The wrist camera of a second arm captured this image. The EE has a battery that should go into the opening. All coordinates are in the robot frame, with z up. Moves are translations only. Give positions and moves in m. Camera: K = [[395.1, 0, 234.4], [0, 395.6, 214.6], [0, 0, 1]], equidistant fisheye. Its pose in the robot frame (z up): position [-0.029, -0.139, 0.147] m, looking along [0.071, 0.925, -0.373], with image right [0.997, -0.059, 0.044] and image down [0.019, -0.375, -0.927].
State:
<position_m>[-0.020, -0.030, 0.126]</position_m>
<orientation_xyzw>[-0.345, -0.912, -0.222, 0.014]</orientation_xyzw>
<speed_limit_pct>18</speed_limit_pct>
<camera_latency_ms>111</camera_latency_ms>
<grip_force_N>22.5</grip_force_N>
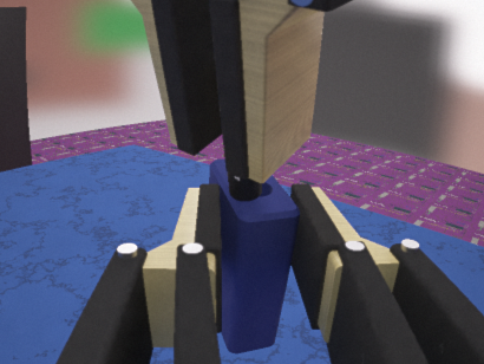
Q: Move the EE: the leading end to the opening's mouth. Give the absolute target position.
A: [-0.016, -0.025, 0.126]
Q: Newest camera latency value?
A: 111 ms
